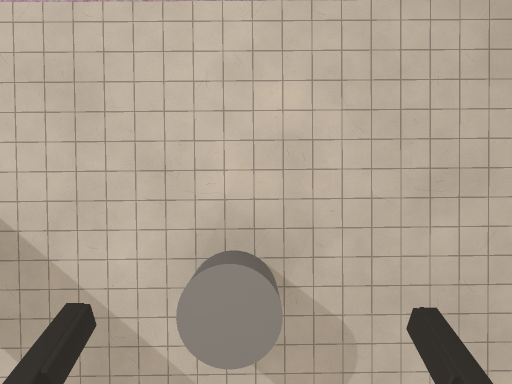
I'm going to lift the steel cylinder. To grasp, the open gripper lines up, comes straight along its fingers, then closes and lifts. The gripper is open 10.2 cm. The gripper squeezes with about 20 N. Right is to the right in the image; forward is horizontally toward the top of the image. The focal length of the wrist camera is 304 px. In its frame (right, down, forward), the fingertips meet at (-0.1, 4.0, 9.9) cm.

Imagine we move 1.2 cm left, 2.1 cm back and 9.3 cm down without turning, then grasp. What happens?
It's held firmly, and lifts cleanly.

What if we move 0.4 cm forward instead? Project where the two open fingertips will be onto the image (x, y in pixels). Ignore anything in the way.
(94, 301) and (408, 305)

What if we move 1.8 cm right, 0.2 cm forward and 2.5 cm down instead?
(170, 284) and (421, 287)

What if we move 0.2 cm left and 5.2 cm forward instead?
(86, 153) and (404, 158)

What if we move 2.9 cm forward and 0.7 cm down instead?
(103, 220) and (399, 225)

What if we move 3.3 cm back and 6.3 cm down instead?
(156, 325) and (348, 327)

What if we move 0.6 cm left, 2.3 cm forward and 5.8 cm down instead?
(141, 221) and (340, 224)
